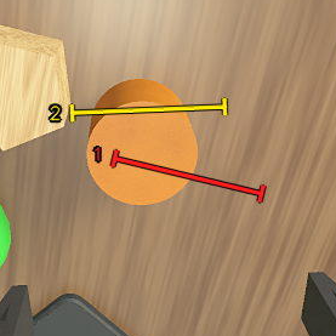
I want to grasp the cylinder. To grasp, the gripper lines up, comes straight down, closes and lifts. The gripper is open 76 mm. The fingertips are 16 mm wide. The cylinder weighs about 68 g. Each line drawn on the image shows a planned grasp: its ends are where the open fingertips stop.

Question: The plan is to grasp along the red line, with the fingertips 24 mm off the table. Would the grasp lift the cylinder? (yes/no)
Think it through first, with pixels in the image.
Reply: Open fingertips: (114, 158) and (261, 193)
Way in: a finger hits the cylinder at (110, 185).
Answer: no
